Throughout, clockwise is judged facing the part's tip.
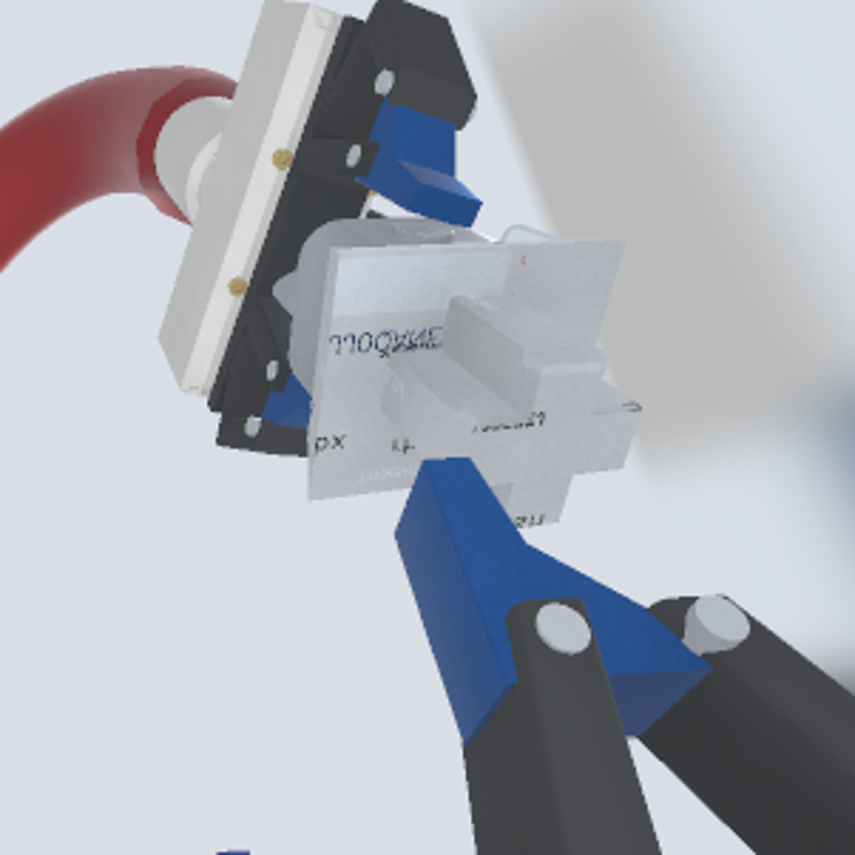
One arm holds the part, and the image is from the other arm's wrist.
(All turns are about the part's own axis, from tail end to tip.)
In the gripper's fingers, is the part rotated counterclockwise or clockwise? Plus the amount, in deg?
counterclockwise, 15.8°
